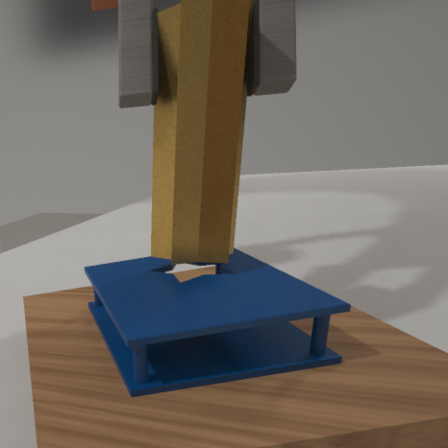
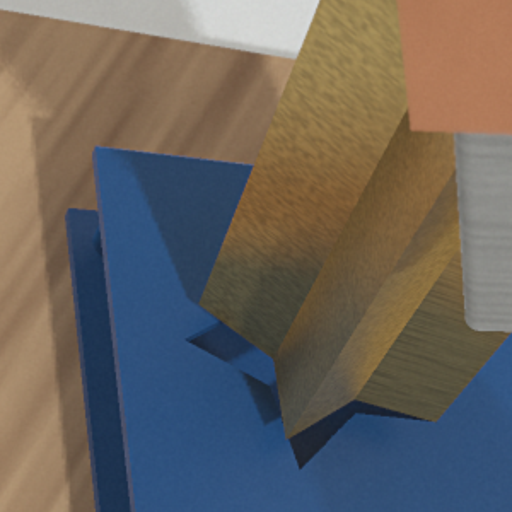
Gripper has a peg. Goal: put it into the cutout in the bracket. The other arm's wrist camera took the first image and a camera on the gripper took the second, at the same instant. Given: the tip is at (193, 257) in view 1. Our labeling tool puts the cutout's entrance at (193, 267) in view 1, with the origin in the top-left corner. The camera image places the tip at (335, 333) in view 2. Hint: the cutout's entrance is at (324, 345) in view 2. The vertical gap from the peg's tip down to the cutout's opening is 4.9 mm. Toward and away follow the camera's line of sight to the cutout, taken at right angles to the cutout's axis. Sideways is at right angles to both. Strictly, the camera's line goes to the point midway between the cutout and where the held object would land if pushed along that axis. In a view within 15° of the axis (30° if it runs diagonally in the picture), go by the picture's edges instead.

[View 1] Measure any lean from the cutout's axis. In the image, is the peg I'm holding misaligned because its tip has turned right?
No
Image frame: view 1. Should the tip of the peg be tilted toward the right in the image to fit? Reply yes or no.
yes
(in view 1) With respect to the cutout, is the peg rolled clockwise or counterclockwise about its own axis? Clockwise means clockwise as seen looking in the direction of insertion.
clockwise
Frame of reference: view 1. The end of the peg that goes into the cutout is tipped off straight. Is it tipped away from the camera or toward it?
toward
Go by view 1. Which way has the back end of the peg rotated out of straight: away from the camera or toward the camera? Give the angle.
Away from the camera, 6°
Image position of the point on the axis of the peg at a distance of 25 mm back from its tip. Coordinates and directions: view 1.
(196, 199)
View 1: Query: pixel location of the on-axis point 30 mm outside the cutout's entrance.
(193, 200)
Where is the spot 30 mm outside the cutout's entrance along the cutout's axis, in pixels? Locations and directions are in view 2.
(402, 262)
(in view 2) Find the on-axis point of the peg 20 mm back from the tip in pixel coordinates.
(375, 266)
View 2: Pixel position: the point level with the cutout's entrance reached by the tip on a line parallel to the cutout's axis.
(324, 345)
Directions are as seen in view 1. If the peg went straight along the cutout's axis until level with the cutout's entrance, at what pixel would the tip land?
(193, 267)
